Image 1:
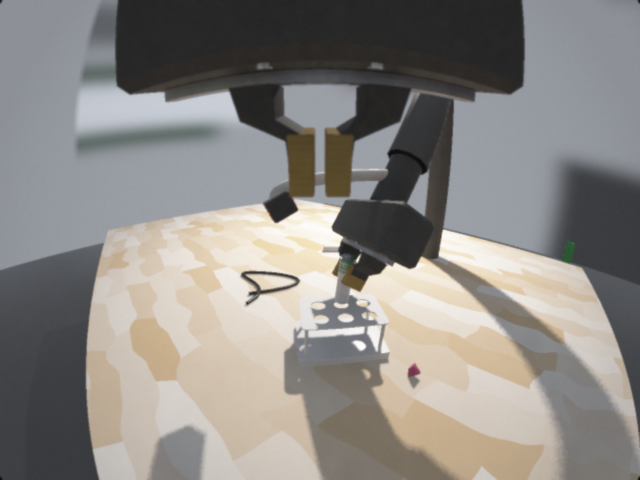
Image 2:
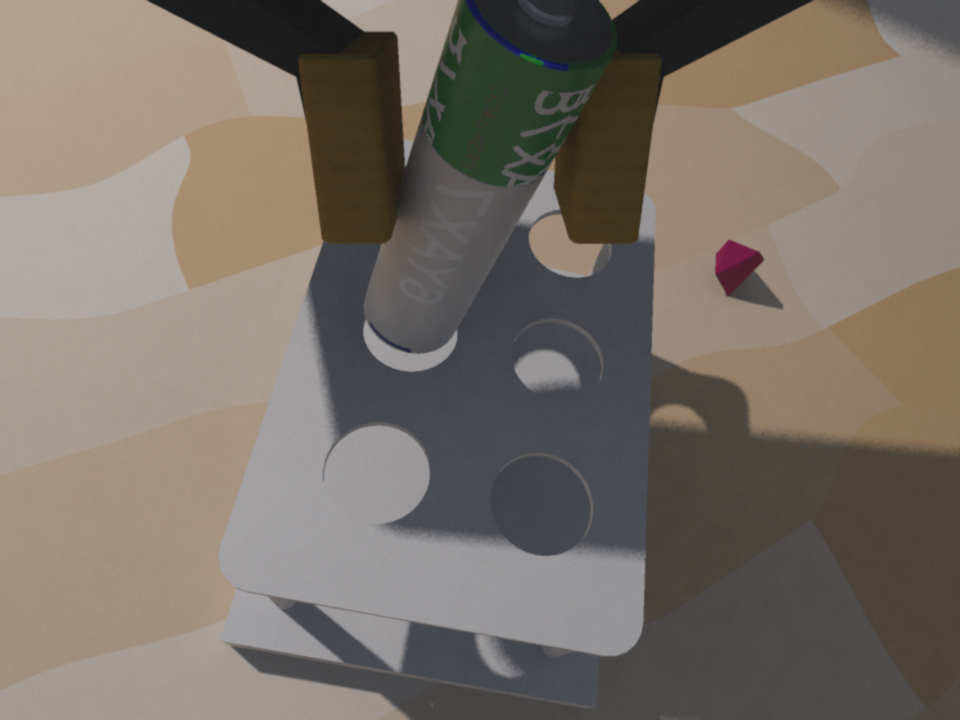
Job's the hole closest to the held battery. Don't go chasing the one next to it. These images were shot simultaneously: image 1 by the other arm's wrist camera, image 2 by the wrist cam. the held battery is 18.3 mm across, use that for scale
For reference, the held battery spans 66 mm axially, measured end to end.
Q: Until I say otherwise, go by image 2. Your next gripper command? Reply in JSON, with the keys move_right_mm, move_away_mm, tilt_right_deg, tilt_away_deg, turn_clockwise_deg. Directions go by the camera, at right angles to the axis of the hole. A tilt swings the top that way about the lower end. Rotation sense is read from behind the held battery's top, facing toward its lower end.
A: {"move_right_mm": 0.2, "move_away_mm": 0.1, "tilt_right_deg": -11, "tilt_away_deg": -1, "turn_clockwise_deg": 0}
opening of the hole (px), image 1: (341, 304)
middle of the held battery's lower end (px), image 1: (341, 299)
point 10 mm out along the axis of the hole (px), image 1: (341, 297)
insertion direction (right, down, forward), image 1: [-0.02, 0.95, 0.30]
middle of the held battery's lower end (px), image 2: (411, 312)
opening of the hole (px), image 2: (410, 329)
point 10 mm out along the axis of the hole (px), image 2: (413, 302)
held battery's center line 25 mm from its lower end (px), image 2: (446, 231)
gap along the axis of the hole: 6.5 mm
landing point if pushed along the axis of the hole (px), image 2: (409, 329)
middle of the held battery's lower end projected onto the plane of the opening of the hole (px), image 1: (341, 304)
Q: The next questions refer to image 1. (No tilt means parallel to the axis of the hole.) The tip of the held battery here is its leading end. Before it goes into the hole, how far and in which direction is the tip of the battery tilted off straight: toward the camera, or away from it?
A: 10° away from the camera
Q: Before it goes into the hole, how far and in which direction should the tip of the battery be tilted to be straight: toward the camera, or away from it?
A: 10° toward the camera
